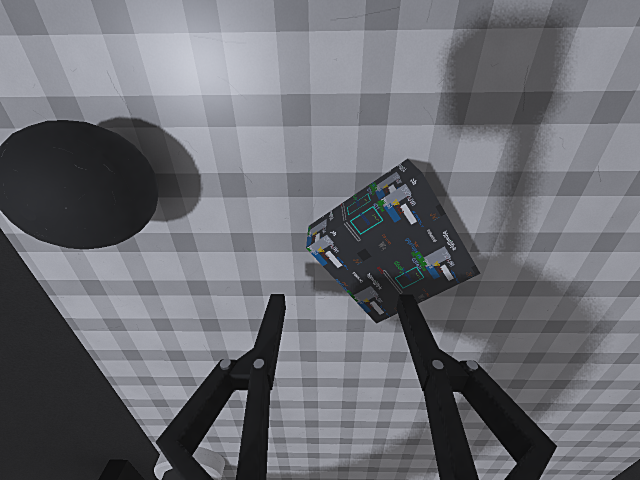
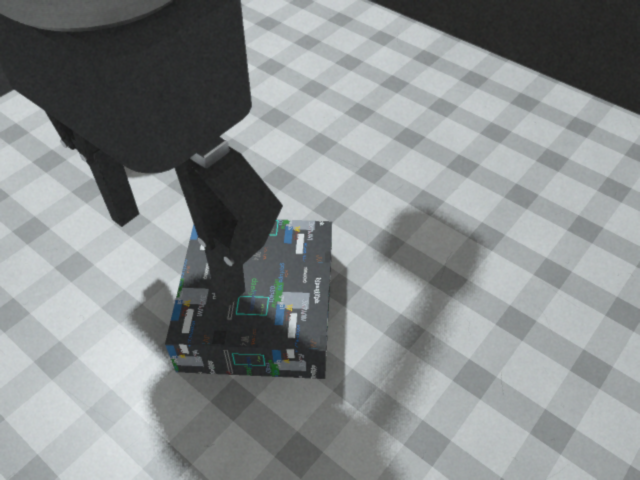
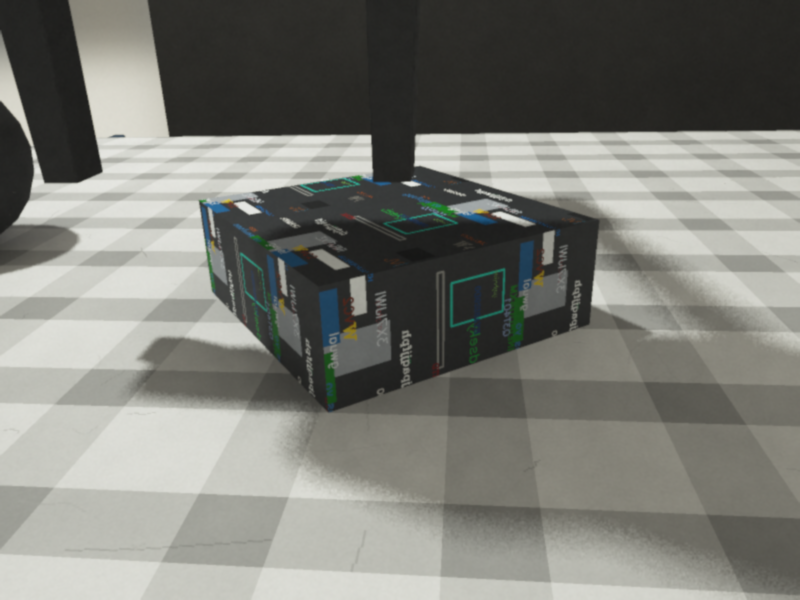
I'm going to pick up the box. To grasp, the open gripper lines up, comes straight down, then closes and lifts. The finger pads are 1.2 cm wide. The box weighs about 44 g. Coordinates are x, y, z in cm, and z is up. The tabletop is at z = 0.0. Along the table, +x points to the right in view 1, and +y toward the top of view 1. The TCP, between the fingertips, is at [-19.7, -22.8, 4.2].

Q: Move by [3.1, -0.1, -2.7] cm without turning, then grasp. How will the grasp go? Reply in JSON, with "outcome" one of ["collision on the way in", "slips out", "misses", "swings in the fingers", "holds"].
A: {"outcome": "collision on the way in"}

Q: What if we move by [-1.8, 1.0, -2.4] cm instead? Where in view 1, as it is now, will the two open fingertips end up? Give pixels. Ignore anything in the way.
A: [262, 265] and [365, 265]

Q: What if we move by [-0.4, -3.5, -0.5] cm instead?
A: [284, 333] and [383, 334]

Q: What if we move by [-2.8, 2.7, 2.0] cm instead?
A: [222, 289] and [359, 289]

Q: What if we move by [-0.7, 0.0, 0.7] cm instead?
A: [272, 309] and [388, 309]
